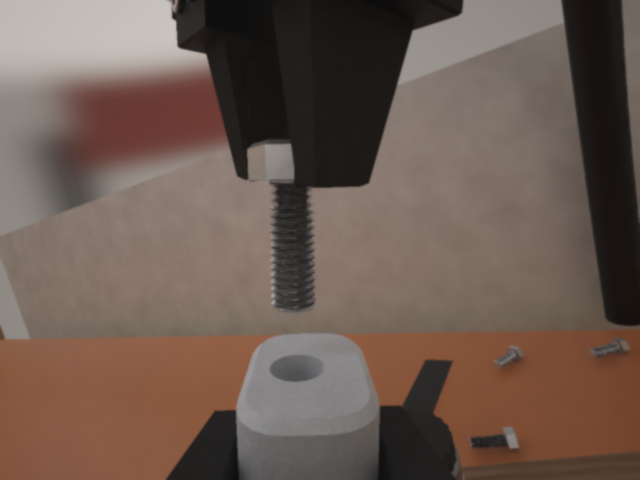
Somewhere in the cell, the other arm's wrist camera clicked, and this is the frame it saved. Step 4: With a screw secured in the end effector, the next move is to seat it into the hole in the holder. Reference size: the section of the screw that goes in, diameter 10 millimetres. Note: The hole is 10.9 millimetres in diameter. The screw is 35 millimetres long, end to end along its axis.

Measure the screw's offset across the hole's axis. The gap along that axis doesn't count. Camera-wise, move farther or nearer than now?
Nearer
